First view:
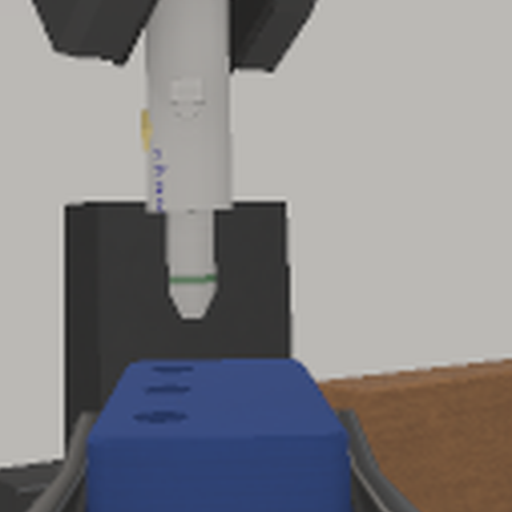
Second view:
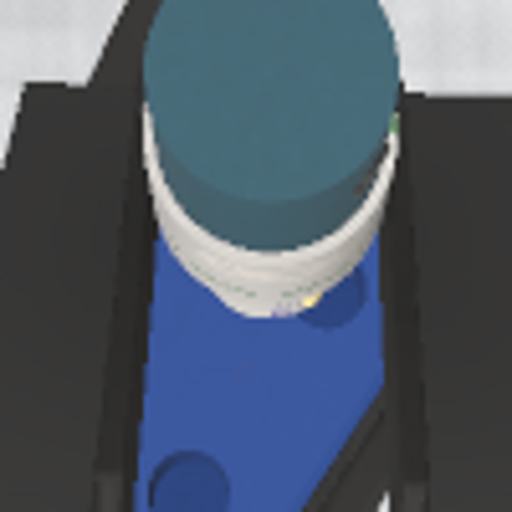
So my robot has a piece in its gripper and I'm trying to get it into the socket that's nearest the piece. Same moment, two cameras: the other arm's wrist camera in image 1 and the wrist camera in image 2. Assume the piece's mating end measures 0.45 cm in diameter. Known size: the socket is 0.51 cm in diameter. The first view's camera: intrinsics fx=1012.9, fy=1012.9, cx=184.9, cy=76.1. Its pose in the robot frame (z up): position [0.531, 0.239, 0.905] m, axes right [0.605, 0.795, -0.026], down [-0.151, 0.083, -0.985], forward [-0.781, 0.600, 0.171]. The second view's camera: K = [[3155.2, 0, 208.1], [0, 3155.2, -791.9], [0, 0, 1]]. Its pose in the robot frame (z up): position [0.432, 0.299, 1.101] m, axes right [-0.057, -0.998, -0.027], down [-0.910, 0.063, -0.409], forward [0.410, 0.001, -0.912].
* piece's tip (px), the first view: (192, 317)
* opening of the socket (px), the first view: (160, 416)
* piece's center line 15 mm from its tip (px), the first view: (189, 160)
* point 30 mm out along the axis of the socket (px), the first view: (155, 95)
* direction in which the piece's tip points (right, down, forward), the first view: [0.02, 0.99, -0.14]
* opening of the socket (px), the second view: (326, 286)
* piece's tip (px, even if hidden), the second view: (267, 267)
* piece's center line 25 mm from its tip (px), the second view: (268, 204)
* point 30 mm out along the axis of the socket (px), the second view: (337, 216)
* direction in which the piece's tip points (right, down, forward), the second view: [0.01, 0.44, 0.90]
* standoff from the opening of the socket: 8.8 mm
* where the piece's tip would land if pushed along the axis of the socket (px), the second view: (266, 286)
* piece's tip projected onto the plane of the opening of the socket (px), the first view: (194, 412)
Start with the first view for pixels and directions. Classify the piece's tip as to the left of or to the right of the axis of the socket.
right
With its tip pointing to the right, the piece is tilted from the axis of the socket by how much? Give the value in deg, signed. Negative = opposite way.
0
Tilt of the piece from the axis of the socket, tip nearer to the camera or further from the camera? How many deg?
0°
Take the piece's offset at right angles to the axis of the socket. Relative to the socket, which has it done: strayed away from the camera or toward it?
away
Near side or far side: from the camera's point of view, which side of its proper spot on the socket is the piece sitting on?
Far side
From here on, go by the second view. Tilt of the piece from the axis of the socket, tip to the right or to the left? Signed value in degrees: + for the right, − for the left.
0
